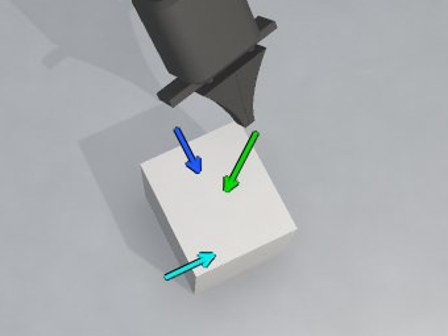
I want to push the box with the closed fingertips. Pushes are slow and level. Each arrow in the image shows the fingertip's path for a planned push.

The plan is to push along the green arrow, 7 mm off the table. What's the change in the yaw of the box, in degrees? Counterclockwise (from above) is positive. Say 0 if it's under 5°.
8
